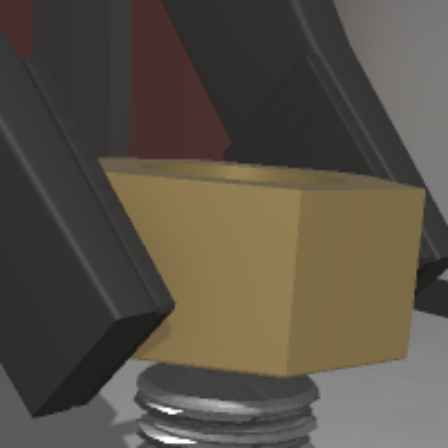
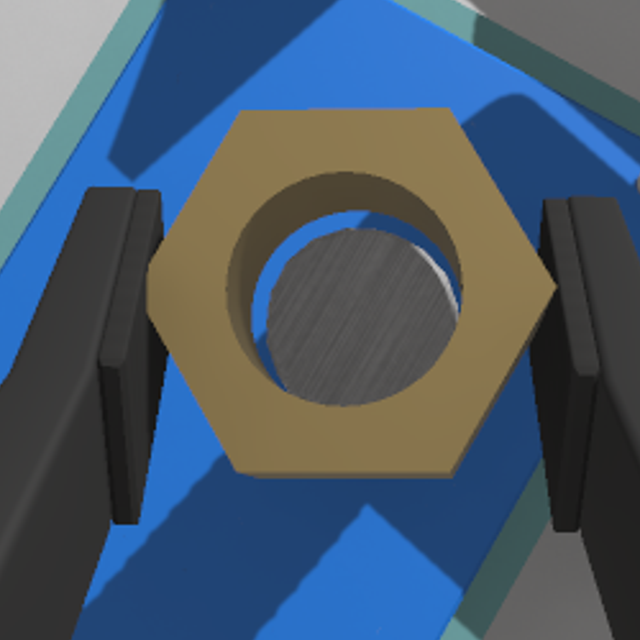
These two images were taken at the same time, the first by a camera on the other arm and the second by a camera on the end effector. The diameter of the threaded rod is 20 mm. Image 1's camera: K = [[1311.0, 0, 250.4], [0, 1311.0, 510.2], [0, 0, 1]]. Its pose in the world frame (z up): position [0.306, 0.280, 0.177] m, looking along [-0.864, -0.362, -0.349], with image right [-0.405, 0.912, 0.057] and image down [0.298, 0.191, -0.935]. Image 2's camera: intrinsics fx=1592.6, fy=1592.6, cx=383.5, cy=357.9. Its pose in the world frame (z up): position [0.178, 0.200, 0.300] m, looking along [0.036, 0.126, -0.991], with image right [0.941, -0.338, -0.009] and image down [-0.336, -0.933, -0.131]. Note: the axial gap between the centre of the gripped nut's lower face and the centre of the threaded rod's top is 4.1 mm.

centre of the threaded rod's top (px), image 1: (227,377)
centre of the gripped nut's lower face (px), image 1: (232,339)
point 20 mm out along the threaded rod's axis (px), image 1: (238,184)
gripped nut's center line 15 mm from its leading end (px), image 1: (242,193)
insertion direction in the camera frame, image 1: [-0.06, 0.94, 0.35]
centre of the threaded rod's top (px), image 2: (361,321)
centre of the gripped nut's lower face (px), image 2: (357,315)
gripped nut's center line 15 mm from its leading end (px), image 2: (345,291)
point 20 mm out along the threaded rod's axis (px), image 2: (356,286)
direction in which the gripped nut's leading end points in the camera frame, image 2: [0.05, 0.11, 0.99]
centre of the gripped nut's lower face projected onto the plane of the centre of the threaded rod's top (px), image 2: (358,321)
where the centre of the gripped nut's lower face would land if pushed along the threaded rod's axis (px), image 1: (230,377)
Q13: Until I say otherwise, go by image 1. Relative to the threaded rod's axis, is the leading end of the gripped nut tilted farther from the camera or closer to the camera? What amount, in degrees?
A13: closer, 2 deg
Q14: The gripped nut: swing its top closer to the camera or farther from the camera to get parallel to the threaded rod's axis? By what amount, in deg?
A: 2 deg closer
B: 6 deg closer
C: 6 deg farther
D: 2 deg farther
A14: A
